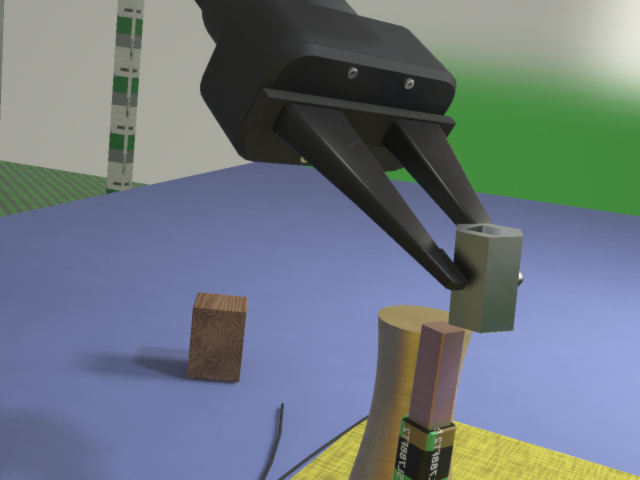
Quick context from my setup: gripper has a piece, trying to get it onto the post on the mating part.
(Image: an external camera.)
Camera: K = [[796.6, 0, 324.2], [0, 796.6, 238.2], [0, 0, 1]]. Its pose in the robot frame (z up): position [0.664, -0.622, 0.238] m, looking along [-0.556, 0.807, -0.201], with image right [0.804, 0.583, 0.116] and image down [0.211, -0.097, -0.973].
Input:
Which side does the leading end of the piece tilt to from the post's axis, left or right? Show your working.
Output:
Leading end at (480, 322)
30 mm back along its center line: (487, 245)
If it were straight, that would be at (493, 245)
The difference has a component of 5.3 px left
At about 2.74 px/mm, that's 5.3 / 2.74 = 1.9 mm
Its top leans asin(1.9 / 30) = 4° that way, so its leading end points right
Answer: Right
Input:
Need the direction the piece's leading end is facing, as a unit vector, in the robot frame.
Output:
[0.05, 0.05, -1.00]
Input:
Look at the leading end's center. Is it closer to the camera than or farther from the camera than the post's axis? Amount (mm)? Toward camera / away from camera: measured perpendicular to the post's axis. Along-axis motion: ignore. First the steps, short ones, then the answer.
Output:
Leading end at (480, 322), post at (443, 327)
Gap along the axis ≈ 6.9 mm
Pushed straight on, it lands at (477, 339)
Its miss has a component of 6.5 px closer to the camera
Scale that way ≈ 0.75 px/mm
Offset = 6.5 / 0.75 = 8.7 mm
Answer: 8.7 mm closer
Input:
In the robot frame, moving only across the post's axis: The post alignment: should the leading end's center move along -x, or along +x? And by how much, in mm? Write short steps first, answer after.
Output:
Move right ≈ -13.6 mm, along [0.92, 0.40, 0.00]
Move farther from the camera ≈ 8.7 mm, along [-0.40, 0.92, 0.00]
x: -13.6 × 0.92 + 8.7 × -0.4 = -16.0 mm
Answer: 16.0 mm -x
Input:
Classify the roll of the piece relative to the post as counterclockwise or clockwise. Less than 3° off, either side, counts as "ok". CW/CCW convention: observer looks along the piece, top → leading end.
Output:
Counterclockwise
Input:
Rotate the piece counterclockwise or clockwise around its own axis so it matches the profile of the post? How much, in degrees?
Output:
11° clockwise
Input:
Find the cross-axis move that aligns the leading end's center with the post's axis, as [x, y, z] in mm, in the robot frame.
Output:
[-16.0, 2.5, 0.0]
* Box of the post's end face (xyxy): [421, 320, 466, 333]
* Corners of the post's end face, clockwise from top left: (421, 323), (443, 320), (466, 330), (444, 333)
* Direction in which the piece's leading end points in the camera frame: [-0.05, 0.98, 0.21]
